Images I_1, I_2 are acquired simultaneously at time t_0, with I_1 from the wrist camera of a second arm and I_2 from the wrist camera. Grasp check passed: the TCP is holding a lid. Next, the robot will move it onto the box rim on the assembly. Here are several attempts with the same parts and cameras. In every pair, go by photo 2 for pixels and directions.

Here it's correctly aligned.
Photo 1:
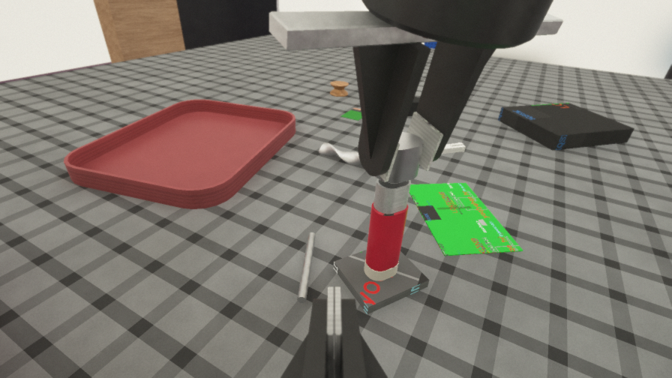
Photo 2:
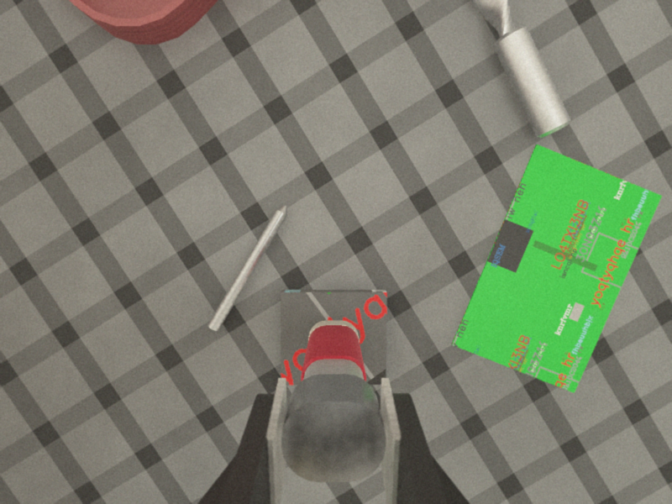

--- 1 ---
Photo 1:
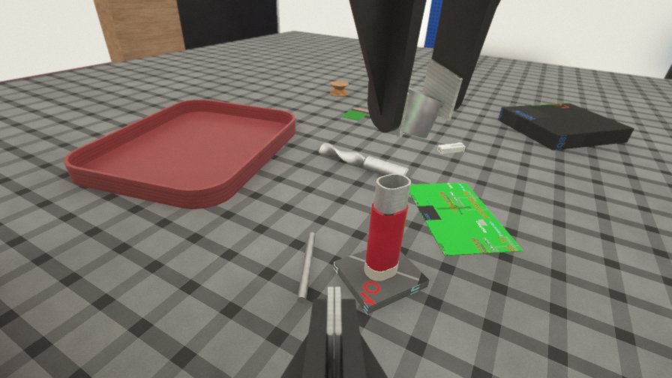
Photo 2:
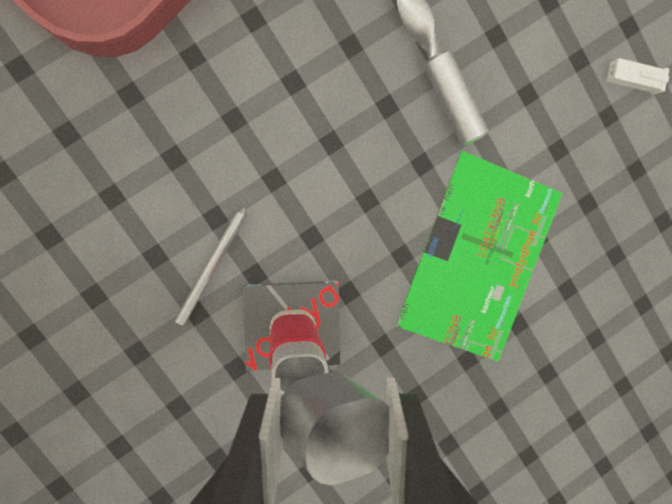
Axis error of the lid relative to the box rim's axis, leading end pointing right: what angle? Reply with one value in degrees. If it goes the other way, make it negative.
-20

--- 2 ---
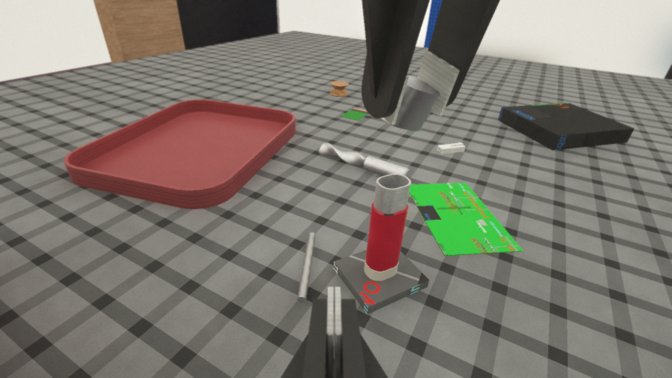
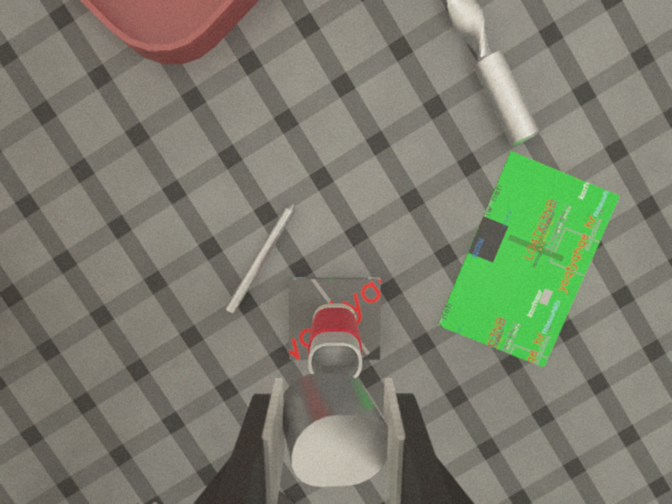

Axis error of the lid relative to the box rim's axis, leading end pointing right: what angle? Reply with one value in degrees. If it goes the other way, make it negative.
-15
